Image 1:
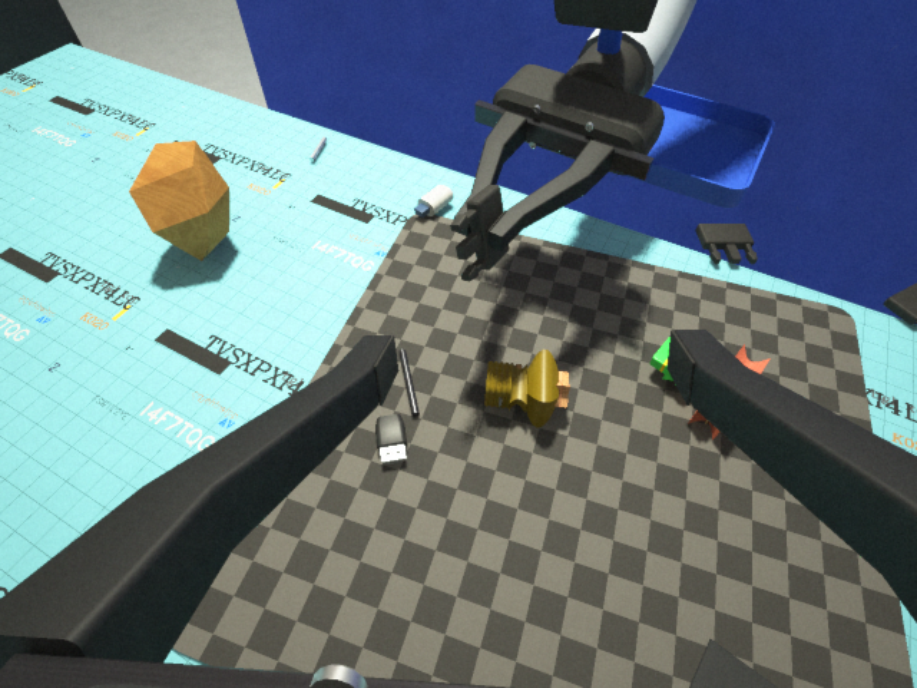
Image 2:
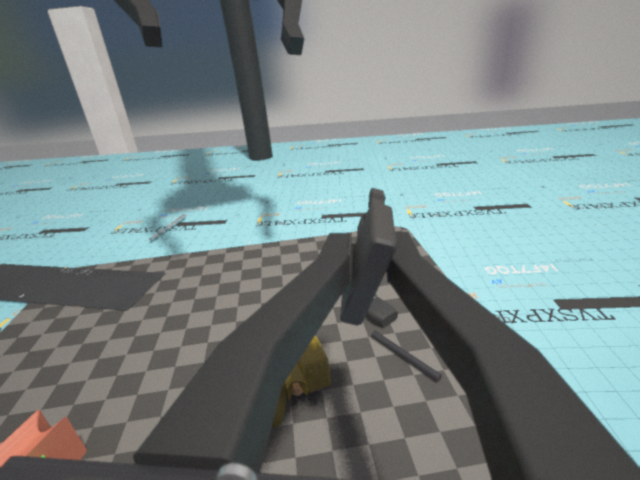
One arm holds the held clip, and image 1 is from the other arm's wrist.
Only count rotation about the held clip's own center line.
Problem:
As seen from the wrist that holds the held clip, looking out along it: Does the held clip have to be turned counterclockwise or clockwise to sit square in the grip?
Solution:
counterclockwise
